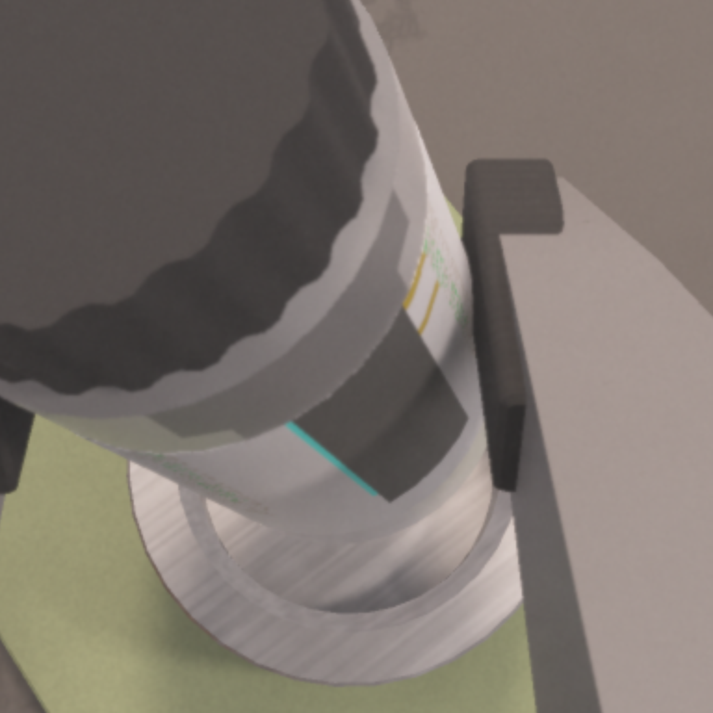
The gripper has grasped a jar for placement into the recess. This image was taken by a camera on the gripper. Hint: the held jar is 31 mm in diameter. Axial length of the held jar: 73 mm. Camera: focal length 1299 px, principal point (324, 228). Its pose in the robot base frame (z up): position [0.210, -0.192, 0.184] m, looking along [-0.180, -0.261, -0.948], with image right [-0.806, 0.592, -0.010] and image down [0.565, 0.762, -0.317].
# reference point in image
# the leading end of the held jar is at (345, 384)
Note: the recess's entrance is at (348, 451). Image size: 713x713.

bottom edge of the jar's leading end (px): (344, 524)
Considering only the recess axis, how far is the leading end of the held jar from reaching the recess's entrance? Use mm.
Can't tell exactly when looking along the axis: roughly 17 to 33 mm. A look from the side would settle it.
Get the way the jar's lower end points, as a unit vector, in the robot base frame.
[-0.15, 0.15, -0.98]
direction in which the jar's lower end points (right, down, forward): [0.22, 0.34, 0.91]
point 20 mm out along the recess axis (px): (349, 419)
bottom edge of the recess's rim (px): (349, 612)
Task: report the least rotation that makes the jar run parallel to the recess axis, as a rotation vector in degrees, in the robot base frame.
[-9, -9, 0]
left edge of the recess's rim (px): (193, 451)
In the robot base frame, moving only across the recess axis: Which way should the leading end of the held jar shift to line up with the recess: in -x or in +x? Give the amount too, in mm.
+x, 1.5 mm
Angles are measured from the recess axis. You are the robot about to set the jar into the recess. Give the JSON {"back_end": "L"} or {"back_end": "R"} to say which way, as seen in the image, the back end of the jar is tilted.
{"back_end": "L"}
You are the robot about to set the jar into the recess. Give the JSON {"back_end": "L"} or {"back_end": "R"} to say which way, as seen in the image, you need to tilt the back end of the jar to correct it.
{"back_end": "R"}
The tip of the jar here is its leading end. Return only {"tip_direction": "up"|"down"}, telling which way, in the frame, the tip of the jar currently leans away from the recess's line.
{"tip_direction": "down"}
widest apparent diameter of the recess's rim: 312 px
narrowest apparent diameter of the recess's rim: 309 px
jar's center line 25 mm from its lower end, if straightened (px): (346, 321)
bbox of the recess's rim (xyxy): [193, 301, 503, 612]
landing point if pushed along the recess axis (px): (344, 423)
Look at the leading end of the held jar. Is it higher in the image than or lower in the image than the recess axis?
higher
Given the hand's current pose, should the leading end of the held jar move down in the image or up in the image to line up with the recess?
down
